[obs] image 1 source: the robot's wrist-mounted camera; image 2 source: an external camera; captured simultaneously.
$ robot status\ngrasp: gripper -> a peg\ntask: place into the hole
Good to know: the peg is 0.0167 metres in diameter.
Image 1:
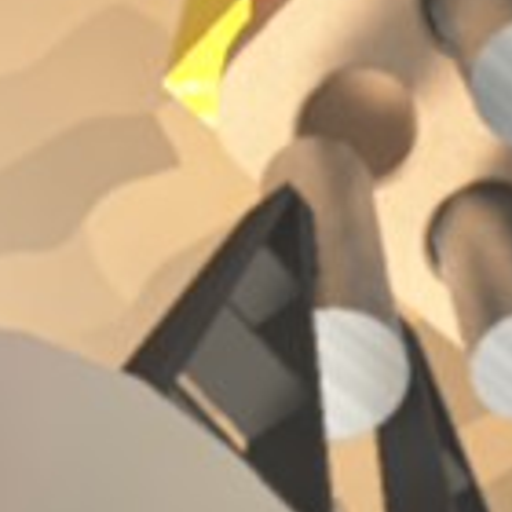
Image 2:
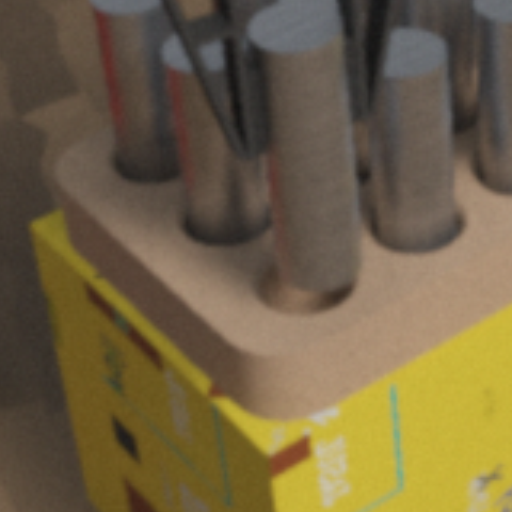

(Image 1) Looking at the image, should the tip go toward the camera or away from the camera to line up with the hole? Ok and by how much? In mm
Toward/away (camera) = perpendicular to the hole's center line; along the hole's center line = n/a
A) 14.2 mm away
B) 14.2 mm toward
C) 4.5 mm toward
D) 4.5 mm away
C
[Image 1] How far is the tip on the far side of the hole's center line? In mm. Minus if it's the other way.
4.5
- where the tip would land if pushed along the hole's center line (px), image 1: (313, 162)
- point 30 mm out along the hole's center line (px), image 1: (373, 205)
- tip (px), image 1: (315, 188)
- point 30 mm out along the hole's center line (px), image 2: (291, 160)
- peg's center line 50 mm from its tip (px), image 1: (330, 354)
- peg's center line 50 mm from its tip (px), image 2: (297, 49)
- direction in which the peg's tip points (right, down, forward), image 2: [0.07, 0.80, 0.59]
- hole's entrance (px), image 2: (305, 280)
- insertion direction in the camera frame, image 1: [-0.05, -0.23, 0.97]
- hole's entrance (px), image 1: (359, 129)
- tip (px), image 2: (320, 263)
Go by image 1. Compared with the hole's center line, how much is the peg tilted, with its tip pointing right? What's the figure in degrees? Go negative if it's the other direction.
0
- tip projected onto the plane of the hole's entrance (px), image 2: (324, 305)
